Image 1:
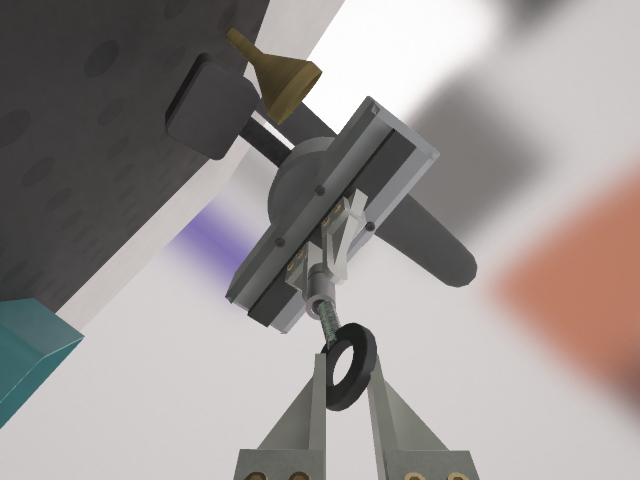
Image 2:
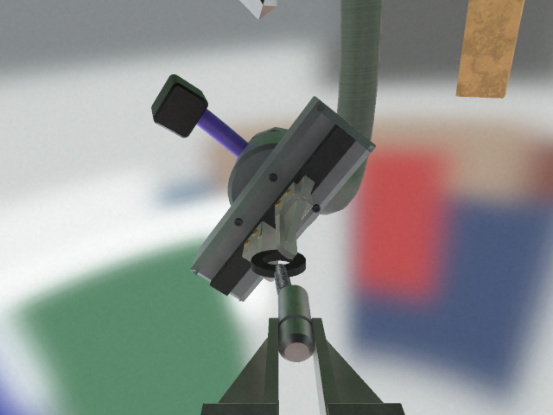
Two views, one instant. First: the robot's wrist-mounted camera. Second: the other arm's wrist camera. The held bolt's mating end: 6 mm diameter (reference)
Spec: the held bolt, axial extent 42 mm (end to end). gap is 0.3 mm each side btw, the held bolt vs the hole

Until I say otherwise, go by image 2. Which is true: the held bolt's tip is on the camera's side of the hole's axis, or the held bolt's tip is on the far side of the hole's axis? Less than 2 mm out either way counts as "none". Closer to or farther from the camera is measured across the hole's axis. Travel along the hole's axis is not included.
none

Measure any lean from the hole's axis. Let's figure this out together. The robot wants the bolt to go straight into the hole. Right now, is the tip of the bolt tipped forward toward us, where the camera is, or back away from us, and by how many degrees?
Forward toward us, 8 degrees.

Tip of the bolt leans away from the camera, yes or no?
No

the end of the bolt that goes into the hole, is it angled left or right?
right

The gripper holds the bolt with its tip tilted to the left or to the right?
The tip is tilted to the right.

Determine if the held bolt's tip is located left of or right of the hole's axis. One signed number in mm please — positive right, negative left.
-3

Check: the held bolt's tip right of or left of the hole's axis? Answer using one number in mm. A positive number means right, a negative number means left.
-3
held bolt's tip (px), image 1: x=325, y=307
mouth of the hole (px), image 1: x=320, y=307
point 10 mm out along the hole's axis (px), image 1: x=320, y=324
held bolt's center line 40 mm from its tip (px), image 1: x=350, y=392
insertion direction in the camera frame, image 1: [0.01, -0.39, 0.92]
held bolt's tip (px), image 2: x=285, y=293
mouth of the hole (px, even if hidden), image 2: x=293, y=297
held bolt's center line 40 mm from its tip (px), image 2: x=276, y=254
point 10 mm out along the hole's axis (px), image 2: x=292, y=281
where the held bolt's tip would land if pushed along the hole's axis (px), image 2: x=285, y=298
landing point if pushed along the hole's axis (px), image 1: x=325, y=302
